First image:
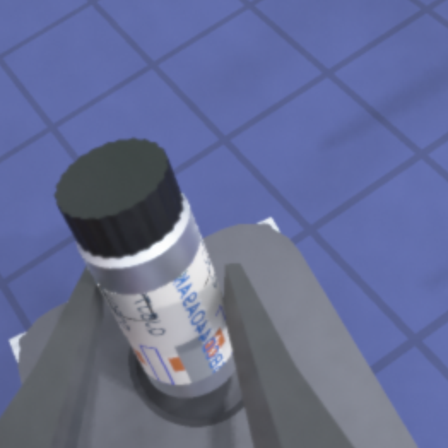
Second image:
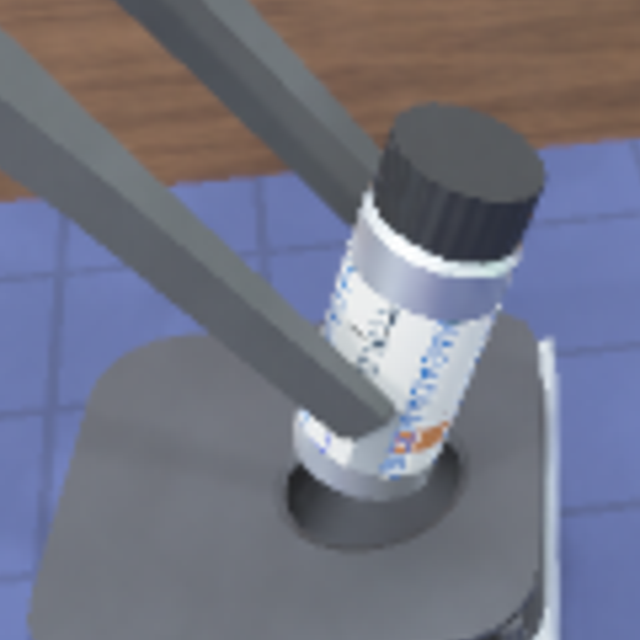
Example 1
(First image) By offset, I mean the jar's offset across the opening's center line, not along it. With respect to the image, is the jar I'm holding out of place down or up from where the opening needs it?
down
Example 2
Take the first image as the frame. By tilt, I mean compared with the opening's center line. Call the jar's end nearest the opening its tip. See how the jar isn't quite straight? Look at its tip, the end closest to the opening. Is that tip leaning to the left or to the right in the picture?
Right
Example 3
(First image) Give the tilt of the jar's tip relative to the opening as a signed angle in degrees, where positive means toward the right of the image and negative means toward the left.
+13°
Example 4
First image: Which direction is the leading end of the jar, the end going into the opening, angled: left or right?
right
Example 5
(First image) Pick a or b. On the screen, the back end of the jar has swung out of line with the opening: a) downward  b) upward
b
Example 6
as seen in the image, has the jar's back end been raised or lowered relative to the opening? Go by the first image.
it's been raised.
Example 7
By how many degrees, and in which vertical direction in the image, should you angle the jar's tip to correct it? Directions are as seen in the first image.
23° up
